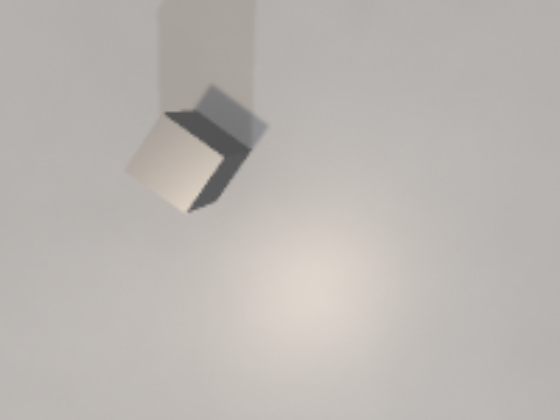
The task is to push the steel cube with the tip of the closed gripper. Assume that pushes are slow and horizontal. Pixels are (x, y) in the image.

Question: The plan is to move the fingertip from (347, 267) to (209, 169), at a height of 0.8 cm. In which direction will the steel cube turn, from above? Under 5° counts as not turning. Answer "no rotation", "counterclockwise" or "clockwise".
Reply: no rotation
